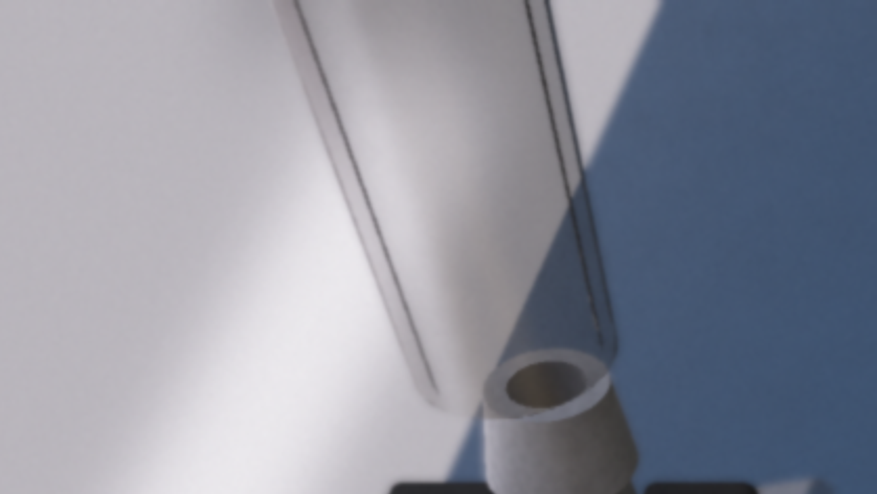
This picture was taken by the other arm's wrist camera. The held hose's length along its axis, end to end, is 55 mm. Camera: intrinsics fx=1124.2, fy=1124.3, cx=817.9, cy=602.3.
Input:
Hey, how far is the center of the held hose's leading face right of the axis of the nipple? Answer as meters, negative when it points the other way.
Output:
-0.0015
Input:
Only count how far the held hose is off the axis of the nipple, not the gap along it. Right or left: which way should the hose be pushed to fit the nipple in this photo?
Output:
It should be pushed to the right.
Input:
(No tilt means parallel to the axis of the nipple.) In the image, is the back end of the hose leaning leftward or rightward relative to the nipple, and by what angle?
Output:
Leftward, 3°
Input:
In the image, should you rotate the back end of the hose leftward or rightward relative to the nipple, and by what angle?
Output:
Rightward, 3°
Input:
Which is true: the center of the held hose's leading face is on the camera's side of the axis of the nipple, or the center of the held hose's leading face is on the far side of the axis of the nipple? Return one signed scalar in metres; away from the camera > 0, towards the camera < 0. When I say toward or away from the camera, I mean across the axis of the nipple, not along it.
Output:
-0.0002
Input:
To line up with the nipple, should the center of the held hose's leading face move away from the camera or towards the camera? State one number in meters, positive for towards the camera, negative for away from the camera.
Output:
-0.0002
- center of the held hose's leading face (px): (516,358)
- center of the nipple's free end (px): (546,384)
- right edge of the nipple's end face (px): (609,373)
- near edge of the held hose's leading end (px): (529,418)
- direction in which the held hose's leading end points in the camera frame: [0.04, 0.67, 0.74]
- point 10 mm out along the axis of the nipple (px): (518,245)
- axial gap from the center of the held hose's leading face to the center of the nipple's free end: 0.0024 m
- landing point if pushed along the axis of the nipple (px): (523,389)
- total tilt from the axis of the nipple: 3°
